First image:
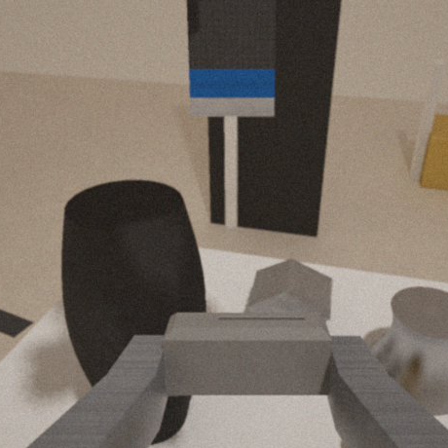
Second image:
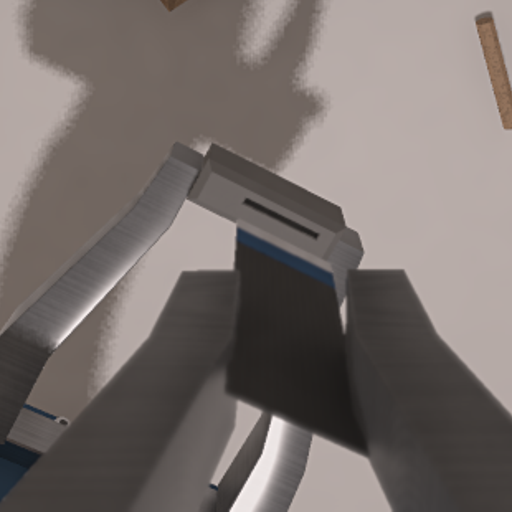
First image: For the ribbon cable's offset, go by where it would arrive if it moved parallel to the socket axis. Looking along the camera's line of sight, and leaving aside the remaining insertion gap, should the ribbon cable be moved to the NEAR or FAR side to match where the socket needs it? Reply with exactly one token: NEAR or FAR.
NEAR
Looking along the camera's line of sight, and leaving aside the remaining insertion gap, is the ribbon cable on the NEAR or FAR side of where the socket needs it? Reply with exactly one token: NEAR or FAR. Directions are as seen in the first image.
FAR
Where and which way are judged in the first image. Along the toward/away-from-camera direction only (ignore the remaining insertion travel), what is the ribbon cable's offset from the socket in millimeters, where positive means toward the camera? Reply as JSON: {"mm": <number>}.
{"mm": -10.6}
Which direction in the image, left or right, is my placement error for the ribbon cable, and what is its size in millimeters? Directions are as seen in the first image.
Left, 6.6 mm
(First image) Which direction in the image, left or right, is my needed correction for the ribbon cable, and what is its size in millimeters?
Right, 6.6 mm
